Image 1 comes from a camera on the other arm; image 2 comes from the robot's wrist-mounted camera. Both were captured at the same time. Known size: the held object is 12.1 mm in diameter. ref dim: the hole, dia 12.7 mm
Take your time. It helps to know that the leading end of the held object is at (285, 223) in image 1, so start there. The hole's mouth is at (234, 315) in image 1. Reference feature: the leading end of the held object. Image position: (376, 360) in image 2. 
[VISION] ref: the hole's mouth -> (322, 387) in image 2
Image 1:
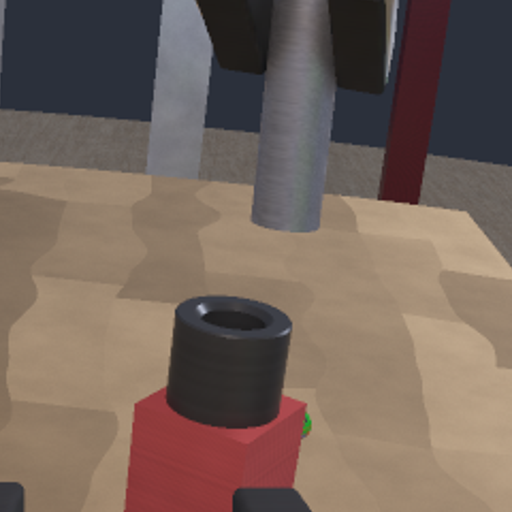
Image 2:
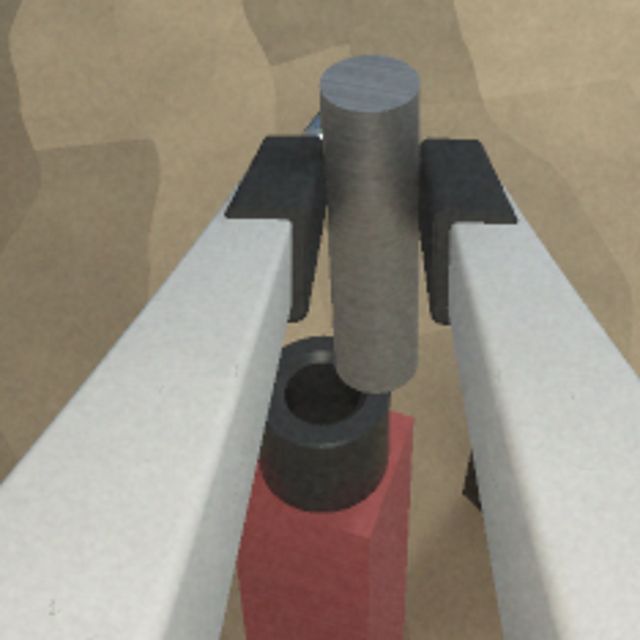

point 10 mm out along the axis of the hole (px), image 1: (240, 266)
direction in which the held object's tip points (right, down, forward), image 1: [-0.08, 0.91, 0.40]
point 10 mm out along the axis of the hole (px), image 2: (321, 348)
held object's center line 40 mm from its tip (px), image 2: (371, 141)
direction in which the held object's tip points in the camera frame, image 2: [0.01, 0.81, 0.58]
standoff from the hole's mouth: 24 mm
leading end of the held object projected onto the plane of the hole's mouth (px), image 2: (375, 457)
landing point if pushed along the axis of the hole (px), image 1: (267, 347)
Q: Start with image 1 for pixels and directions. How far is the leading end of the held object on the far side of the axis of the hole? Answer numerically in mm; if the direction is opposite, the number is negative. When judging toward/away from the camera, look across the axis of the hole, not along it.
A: -15
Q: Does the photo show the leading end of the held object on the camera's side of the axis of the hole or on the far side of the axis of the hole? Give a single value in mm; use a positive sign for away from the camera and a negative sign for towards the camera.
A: -15
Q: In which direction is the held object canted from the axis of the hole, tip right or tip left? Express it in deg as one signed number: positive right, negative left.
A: +1
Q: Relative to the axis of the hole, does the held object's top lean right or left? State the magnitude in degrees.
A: left, 1°
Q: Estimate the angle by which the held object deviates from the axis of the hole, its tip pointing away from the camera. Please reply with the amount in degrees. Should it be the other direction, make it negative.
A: -3
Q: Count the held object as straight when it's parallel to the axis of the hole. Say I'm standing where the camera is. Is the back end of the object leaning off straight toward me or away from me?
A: Away
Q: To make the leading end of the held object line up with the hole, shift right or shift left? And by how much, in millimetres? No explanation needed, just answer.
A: left, 7 mm
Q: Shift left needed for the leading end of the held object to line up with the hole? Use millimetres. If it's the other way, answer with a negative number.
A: +7
